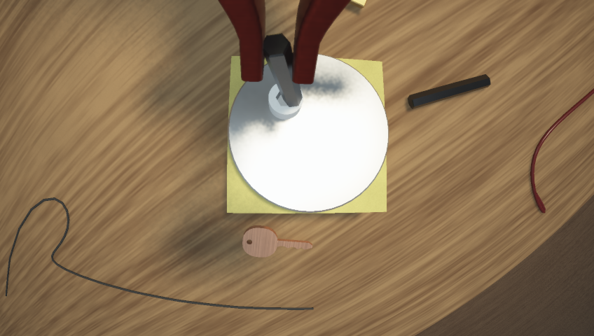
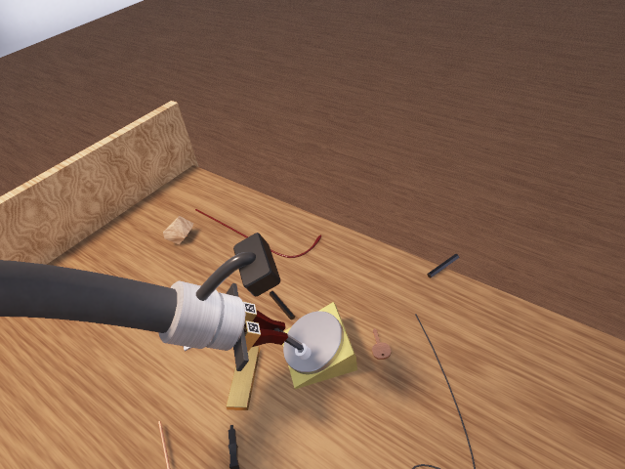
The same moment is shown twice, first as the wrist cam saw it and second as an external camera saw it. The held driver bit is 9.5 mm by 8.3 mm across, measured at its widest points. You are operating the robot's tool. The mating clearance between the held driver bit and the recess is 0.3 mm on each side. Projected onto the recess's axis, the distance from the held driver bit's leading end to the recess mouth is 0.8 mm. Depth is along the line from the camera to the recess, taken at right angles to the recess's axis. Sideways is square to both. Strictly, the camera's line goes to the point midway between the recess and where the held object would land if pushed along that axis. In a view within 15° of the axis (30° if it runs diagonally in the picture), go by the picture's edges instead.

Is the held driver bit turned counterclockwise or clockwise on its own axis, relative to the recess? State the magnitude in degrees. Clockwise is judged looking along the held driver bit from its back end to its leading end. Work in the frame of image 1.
counterclockwise, 7°

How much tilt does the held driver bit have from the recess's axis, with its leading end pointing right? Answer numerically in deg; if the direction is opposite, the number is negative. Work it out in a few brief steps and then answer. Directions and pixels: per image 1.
Leading end at (293,98)
50 mm back along its center line: (280,60)
If it were straight, that would be at (302,61)
The difference has a component of 21.7 px left
At about 2.87 px/mm, that's 21.7 / 2.87 = 7.6 mm
Its back end leans asin(7.6 / 50) = 9° that way, so its leading end points right
Answer: +9

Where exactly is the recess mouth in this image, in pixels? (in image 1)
(285,97)

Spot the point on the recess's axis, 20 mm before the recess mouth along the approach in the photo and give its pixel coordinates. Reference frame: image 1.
(287,85)

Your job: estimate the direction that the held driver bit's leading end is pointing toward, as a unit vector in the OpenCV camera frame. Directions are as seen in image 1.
[0.08, 0.07, 0.99]

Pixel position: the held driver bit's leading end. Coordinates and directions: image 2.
(300,346)

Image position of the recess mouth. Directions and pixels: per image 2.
(300,349)

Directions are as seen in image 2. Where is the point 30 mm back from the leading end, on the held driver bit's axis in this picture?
(289,339)

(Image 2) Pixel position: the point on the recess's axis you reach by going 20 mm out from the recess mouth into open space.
(292,342)

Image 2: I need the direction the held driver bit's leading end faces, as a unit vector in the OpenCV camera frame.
[0.44, 0.47, 0.76]

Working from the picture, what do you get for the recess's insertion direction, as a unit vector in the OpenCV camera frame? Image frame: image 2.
[0.48, 0.58, 0.66]

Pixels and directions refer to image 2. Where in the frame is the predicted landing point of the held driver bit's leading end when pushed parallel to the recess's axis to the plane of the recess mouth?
(300,347)

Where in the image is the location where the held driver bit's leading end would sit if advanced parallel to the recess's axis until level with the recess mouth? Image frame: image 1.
(292,99)

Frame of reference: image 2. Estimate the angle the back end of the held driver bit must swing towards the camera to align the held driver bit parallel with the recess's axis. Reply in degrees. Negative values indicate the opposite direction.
-8
